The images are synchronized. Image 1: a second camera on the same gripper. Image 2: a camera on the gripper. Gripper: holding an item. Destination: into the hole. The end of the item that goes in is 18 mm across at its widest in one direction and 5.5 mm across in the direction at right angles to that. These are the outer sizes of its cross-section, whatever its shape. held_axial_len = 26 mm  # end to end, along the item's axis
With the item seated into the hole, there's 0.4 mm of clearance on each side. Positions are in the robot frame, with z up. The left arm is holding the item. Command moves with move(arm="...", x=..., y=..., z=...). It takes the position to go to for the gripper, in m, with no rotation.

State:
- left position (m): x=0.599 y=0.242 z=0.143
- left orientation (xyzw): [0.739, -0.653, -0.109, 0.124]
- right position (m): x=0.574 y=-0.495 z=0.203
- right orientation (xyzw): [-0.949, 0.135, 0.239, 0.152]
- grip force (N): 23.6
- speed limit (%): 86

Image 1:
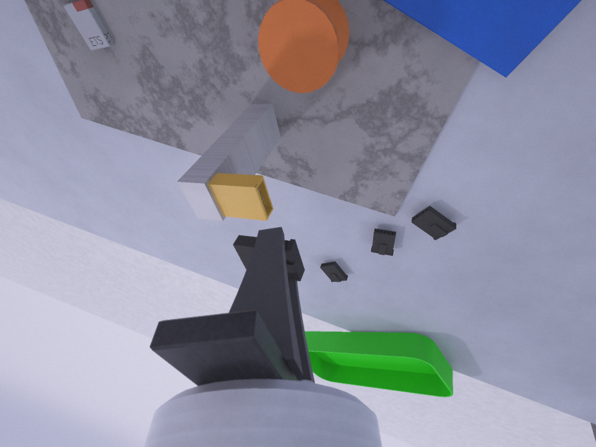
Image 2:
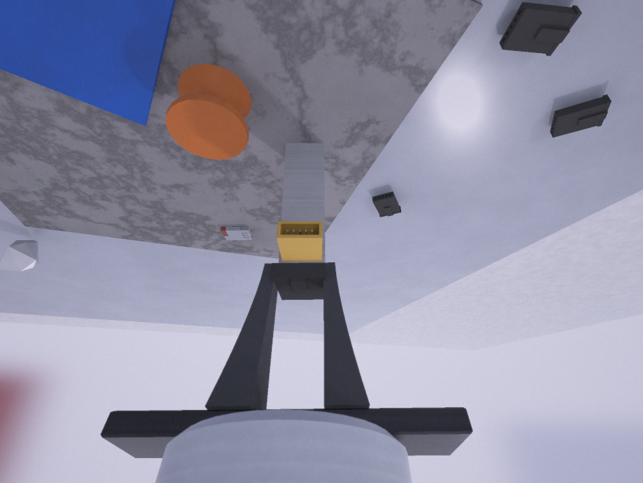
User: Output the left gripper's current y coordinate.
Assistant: 0.242 m

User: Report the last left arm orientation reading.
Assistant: [0.739, -0.653, -0.109, 0.124]
